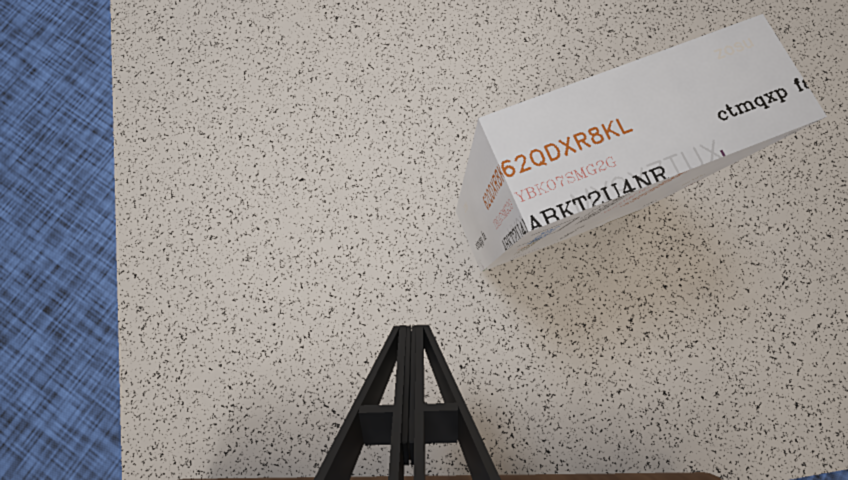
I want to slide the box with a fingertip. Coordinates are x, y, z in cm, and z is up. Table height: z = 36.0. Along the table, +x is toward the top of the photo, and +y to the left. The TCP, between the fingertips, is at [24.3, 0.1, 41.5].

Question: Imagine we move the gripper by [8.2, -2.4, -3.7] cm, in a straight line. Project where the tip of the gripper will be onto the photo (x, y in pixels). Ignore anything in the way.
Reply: [477, 124]

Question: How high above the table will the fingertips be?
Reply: 1.8 cm

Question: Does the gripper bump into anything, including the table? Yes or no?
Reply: Yes
